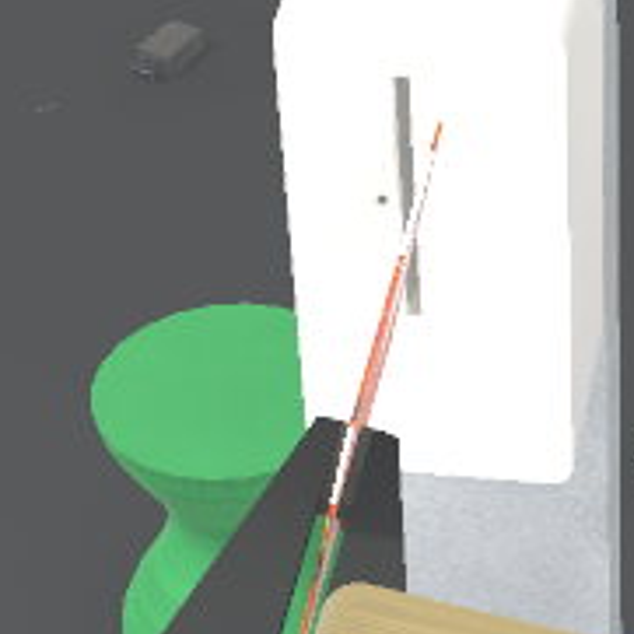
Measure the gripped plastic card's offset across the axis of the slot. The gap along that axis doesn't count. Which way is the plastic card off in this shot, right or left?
It's off to the right.

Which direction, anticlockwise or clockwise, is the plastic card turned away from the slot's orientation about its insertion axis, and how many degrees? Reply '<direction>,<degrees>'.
clockwise,13

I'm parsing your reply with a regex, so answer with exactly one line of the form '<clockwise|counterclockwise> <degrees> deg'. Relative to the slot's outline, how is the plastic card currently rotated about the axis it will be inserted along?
clockwise 13 deg

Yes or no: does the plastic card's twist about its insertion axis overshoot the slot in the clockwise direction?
Yes
